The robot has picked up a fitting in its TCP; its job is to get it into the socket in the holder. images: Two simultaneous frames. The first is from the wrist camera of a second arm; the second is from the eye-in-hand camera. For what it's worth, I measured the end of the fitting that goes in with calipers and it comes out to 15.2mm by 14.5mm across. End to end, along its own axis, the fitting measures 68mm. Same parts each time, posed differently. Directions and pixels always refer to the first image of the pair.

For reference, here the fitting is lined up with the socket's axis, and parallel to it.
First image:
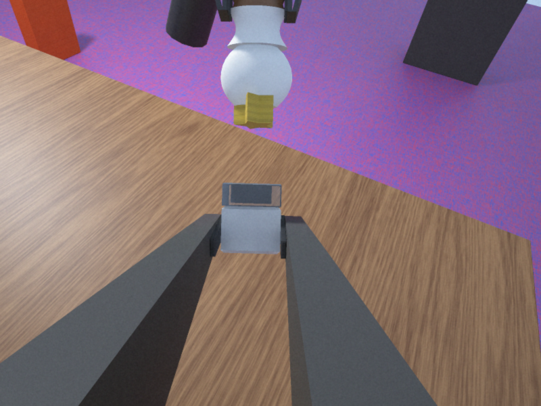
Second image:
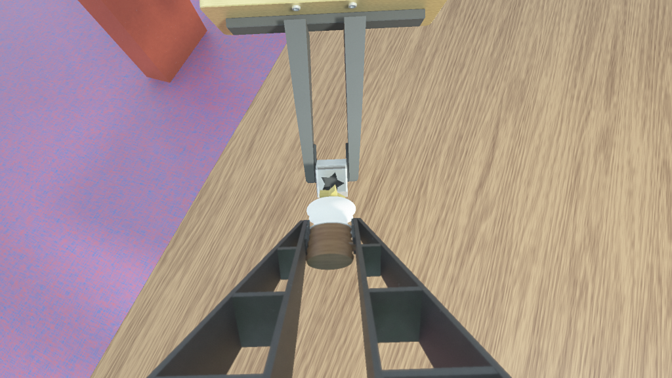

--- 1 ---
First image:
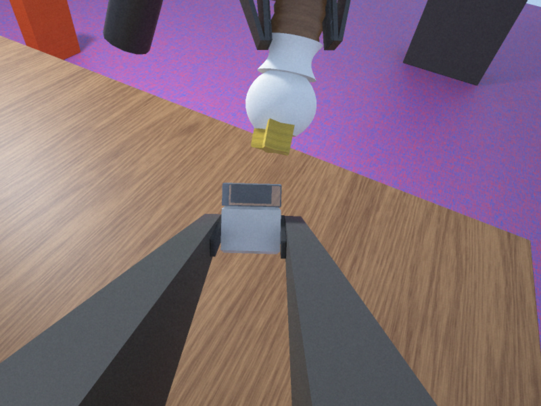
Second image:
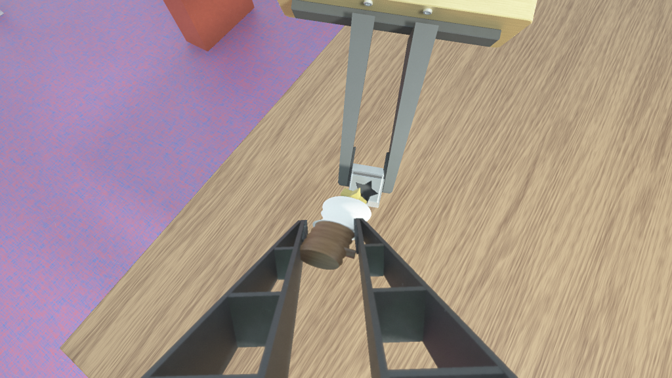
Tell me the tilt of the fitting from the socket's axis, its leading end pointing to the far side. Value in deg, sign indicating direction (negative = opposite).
-1
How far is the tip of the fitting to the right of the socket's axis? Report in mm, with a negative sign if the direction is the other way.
6.3
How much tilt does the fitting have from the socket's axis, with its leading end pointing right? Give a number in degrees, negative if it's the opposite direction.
-10

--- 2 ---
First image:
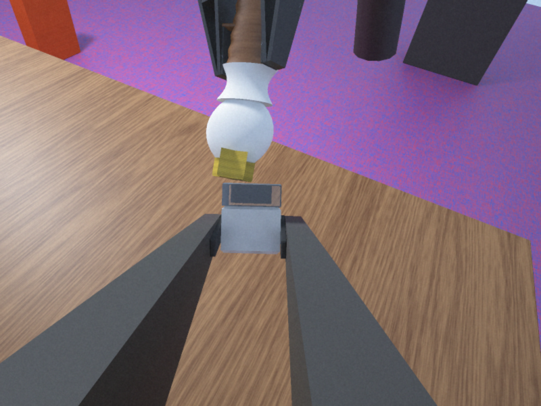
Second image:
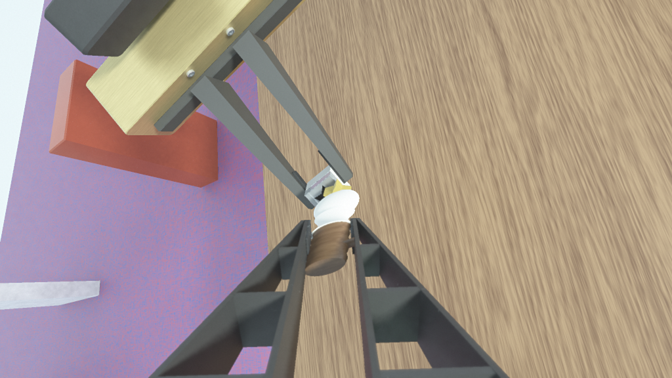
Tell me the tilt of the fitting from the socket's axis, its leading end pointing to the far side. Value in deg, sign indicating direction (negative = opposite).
0
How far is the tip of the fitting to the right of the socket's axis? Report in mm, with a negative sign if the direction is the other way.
-8.2
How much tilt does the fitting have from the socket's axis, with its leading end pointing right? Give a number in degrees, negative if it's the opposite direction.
-8

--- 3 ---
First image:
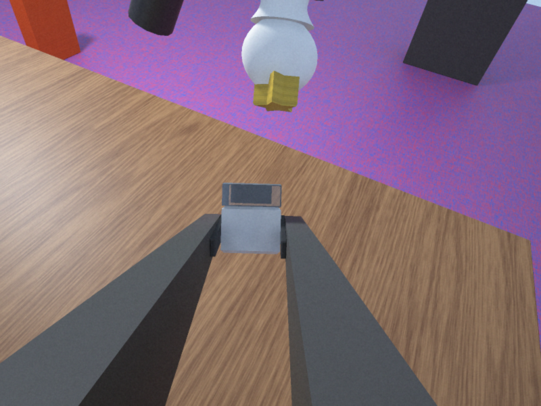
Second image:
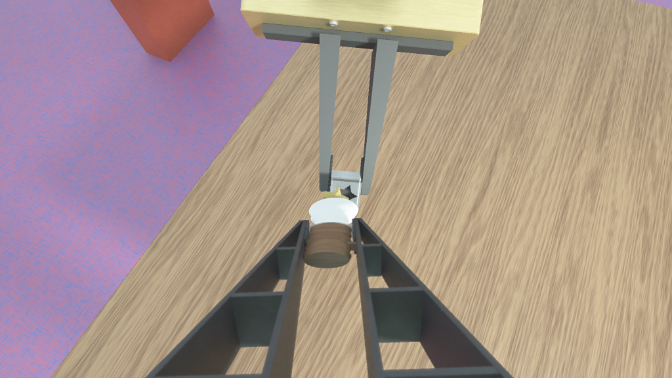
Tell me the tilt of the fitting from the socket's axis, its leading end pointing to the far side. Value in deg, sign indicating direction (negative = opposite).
1
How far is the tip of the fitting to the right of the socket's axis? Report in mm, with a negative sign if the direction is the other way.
7.2
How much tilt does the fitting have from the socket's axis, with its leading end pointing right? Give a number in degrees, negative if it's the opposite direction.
-3
